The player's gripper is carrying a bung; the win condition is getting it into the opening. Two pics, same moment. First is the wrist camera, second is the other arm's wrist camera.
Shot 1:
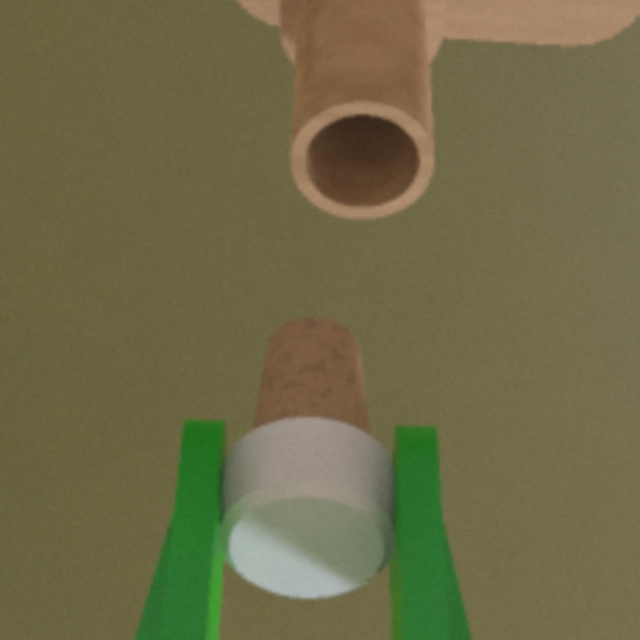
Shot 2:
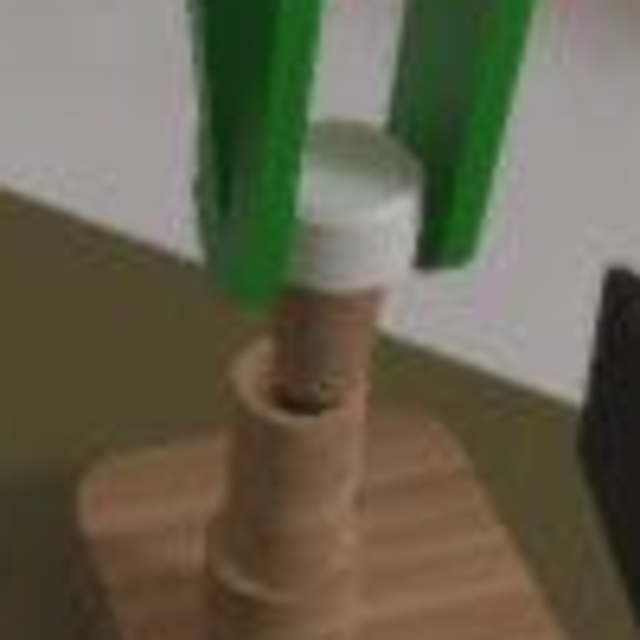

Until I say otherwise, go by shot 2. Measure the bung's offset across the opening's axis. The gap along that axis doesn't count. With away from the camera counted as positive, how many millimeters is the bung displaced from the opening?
-14 mm
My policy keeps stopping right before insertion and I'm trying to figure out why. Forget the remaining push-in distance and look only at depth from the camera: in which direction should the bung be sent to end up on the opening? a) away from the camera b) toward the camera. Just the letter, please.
a
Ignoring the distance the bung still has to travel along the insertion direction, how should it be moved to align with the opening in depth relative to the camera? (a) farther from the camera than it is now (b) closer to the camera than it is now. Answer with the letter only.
a
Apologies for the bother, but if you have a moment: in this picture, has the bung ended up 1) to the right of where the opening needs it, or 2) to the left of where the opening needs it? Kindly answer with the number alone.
1
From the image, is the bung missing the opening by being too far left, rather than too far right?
No
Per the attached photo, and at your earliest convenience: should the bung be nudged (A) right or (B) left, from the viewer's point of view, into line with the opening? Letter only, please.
B
